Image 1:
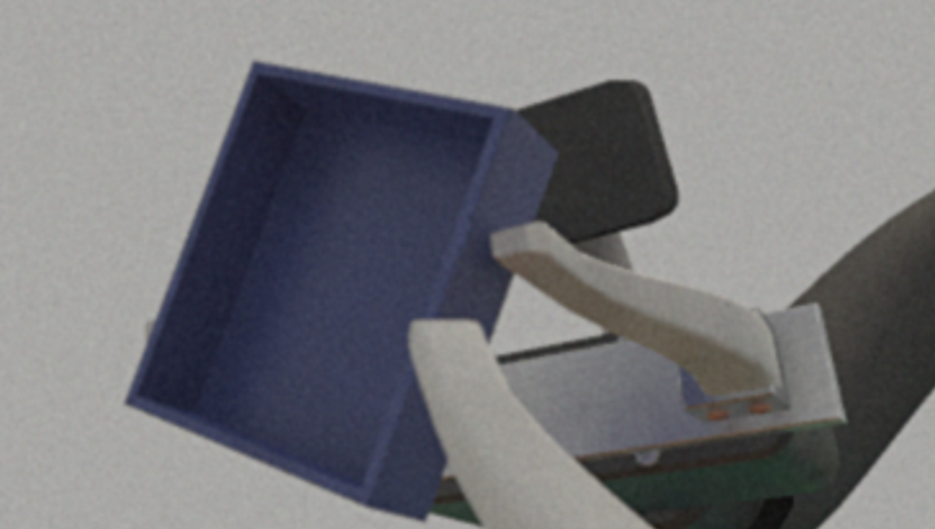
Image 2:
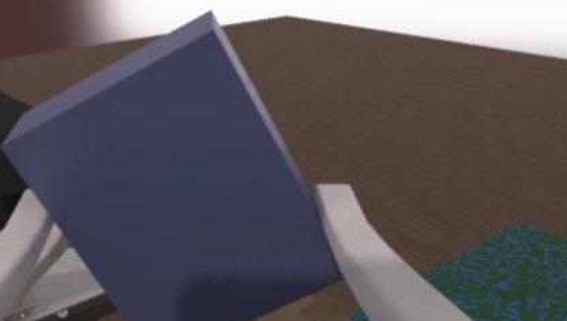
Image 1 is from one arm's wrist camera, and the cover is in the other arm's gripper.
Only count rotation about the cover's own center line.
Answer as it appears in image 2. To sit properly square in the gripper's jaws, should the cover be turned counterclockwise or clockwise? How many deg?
28° clockwise
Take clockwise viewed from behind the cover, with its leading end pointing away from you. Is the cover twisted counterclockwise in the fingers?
Yes
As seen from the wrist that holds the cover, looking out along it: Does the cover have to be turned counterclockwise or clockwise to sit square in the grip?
Clockwise
